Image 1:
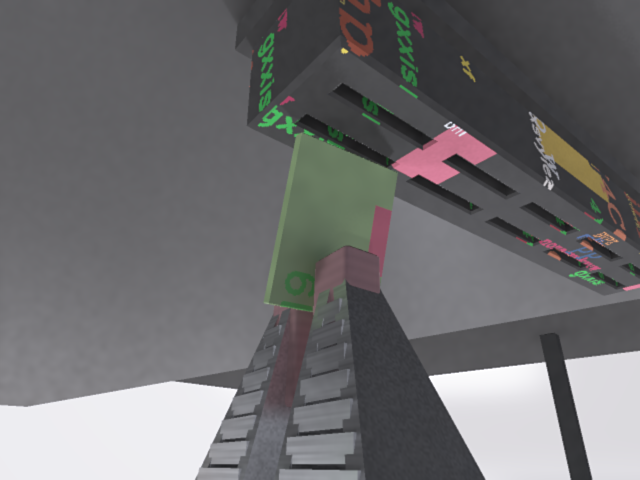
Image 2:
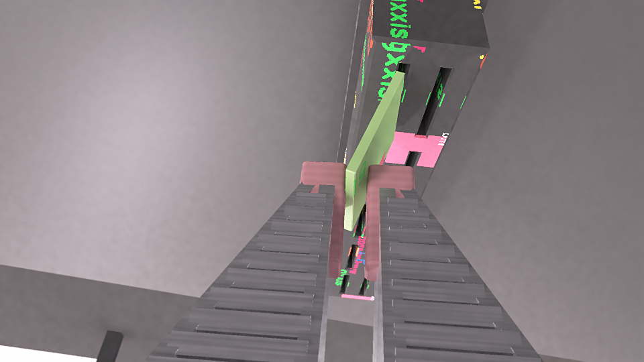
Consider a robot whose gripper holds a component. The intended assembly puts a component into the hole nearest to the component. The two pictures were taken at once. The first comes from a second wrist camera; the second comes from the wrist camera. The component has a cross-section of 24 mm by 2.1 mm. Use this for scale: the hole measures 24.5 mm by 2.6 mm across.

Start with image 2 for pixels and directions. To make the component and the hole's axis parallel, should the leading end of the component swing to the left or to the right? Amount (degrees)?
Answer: 19° left
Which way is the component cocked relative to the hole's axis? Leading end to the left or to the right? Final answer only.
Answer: right
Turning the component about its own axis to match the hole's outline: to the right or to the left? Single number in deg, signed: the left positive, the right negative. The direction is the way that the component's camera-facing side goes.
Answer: -5
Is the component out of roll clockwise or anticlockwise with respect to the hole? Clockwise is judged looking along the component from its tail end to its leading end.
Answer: anticlockwise
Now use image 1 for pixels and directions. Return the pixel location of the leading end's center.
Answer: (350, 154)
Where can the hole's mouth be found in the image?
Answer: (350, 145)
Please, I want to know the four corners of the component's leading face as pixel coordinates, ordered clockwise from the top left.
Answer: (296, 134), (302, 131), (397, 172), (391, 173)
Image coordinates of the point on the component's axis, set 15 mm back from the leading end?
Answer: (337, 226)
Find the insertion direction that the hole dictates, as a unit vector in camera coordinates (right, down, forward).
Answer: [-0.01, -0.90, 0.43]
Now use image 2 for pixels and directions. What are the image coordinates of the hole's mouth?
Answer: (395, 101)
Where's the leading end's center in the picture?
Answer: (395, 107)
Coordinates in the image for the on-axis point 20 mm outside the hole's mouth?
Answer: (395, 162)
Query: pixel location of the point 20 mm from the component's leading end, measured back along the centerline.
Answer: (368, 164)
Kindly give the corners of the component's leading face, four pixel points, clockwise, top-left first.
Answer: (396, 70), (405, 72), (393, 139), (386, 137)
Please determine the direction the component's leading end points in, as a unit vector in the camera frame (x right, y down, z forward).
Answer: [0.40, -0.75, 0.53]
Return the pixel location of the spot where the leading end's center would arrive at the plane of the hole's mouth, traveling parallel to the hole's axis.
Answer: (395, 101)
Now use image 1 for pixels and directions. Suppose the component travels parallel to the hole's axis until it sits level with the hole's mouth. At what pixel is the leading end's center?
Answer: (349, 145)
